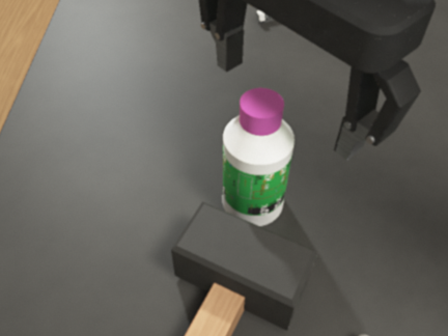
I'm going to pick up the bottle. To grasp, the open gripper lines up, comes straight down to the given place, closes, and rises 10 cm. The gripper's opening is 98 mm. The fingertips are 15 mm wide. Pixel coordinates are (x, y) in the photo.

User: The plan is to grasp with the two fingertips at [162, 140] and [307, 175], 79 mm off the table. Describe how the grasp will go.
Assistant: A finger catches its edge, and pushes it aside.
